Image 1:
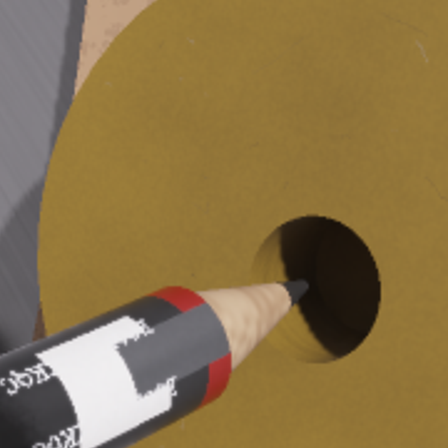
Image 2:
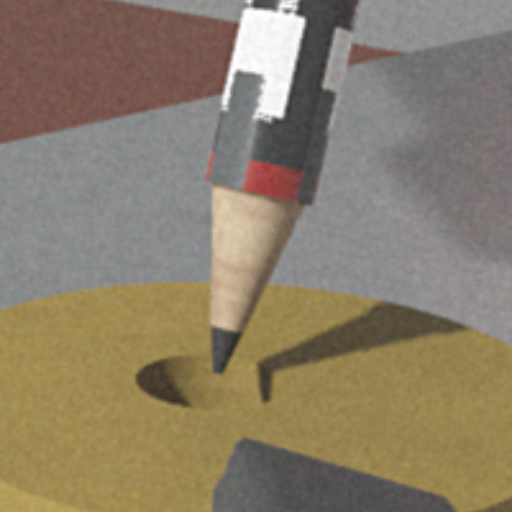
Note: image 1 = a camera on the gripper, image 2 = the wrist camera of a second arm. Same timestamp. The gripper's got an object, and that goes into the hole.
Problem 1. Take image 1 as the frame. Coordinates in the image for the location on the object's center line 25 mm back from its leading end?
(187, 344)
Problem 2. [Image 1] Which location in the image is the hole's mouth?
(313, 290)
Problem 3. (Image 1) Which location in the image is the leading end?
(304, 285)
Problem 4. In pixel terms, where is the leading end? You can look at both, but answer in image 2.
(217, 373)
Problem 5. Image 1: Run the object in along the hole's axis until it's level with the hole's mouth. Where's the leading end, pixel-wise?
(307, 284)
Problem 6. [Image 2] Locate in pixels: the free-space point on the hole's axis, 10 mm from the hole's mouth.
(212, 312)
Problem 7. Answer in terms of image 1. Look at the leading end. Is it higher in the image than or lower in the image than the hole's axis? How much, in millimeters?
higher, 1.0 mm
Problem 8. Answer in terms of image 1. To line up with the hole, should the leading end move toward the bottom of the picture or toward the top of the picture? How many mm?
down, 1.0 mm
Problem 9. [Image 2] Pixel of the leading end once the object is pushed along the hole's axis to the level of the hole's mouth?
(217, 382)
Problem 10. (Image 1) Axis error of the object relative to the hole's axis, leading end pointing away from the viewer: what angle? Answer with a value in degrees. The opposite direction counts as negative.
-17
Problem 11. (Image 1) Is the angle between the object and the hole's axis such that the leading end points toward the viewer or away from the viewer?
toward
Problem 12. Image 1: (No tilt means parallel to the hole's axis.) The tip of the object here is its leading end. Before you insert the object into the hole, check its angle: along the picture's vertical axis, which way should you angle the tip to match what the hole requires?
Down
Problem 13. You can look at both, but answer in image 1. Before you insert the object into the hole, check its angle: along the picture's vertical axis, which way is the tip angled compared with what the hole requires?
Up
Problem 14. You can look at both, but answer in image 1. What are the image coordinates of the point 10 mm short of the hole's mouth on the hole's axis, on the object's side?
(286, 299)
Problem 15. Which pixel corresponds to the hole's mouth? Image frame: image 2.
(209, 381)
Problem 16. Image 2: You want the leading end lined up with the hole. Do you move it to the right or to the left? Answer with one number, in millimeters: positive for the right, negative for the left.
-1.1
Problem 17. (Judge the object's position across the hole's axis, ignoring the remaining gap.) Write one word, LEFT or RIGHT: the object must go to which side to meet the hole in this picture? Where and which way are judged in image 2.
LEFT
